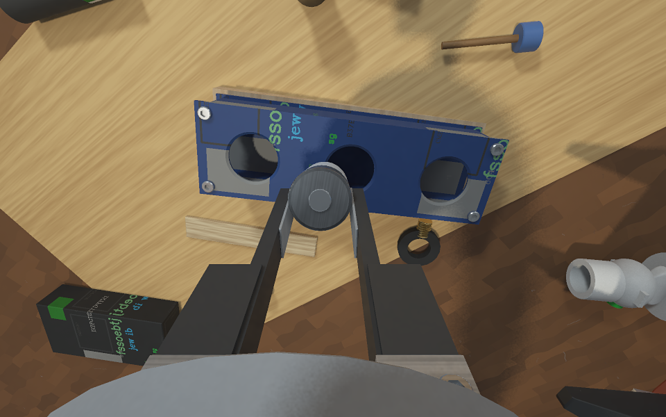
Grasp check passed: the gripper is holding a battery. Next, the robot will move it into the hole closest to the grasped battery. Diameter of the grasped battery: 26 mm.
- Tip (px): [324, 185]
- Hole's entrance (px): [350, 170]
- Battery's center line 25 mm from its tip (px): [322, 191]
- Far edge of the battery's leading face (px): [325, 208]
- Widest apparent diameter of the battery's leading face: 47 px
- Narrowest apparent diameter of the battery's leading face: 46 px
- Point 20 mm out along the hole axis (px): [352, 183]
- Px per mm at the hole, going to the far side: 1.7
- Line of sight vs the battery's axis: 7°
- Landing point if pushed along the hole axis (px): [324, 183]
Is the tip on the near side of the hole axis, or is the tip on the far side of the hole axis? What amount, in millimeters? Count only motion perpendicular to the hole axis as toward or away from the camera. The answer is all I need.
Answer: 6.7 mm to the far side
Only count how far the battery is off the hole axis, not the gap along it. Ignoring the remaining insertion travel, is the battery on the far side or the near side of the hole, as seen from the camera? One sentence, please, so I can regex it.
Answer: It is on the far side.
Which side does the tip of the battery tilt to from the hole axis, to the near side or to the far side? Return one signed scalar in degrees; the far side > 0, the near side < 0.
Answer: 14
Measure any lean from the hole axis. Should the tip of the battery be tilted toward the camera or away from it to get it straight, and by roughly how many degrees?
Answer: Toward the camera, 14°
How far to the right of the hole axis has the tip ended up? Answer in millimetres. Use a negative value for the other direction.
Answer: -14.7
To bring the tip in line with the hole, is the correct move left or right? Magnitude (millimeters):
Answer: 14.7 mm right
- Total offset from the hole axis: 16.1 mm
